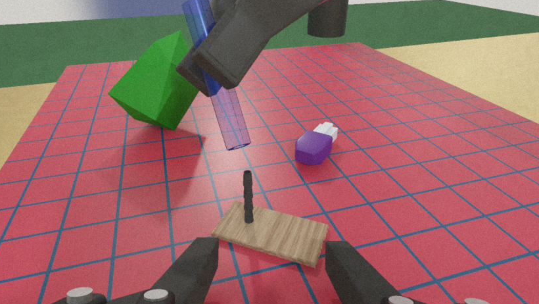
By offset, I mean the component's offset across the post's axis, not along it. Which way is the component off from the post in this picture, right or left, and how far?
Left, 2.8 mm
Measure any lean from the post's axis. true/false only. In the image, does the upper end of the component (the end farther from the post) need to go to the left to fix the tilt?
false
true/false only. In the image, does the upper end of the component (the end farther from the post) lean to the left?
true
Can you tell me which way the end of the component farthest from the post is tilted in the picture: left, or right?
Left
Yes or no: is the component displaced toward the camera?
Yes
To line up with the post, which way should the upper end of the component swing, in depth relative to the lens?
Toward the lens
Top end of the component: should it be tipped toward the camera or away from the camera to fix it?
toward
